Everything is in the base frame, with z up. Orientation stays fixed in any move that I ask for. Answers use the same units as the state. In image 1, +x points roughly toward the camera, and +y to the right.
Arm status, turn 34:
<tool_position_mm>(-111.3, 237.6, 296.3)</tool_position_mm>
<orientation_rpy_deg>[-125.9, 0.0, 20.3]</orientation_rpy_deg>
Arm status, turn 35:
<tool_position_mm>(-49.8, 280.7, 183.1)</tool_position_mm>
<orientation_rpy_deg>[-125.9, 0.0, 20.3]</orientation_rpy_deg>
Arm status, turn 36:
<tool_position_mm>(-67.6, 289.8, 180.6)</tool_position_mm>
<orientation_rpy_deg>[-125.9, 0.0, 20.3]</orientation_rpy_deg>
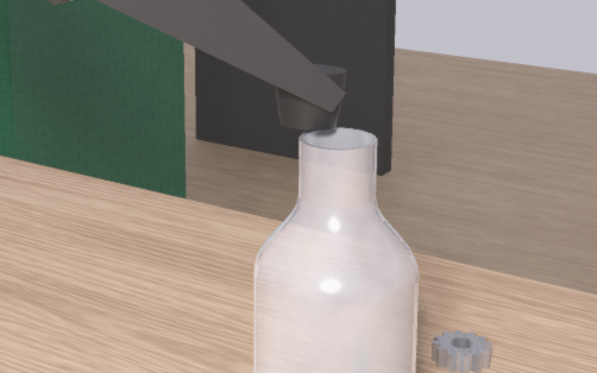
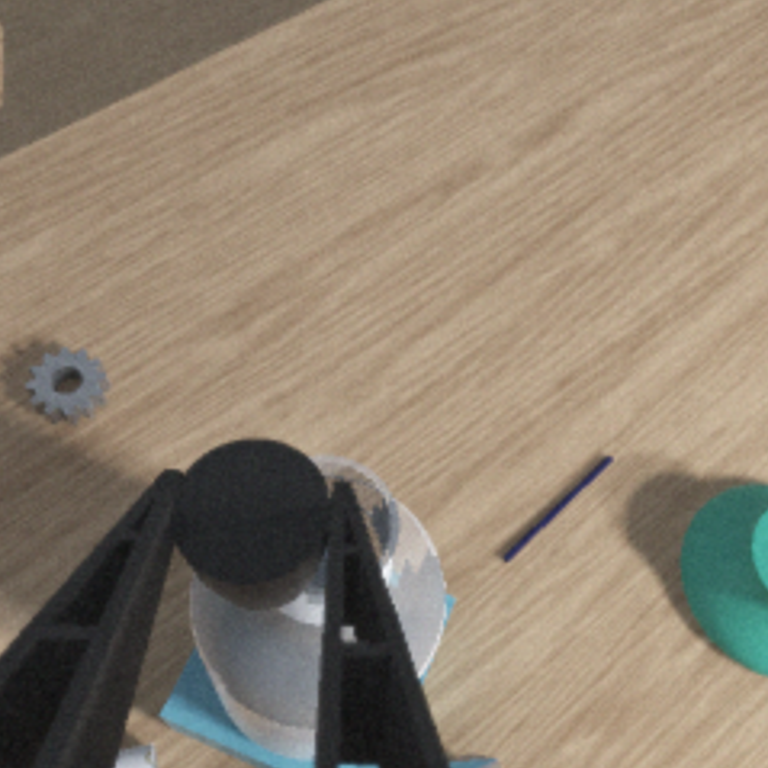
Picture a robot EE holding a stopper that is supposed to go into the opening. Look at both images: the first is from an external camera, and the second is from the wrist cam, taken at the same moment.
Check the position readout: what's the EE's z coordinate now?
180.6
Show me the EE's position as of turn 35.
(-49.8, 280.7, 183.1)
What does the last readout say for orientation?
[-125.9, 0.0, 20.3]
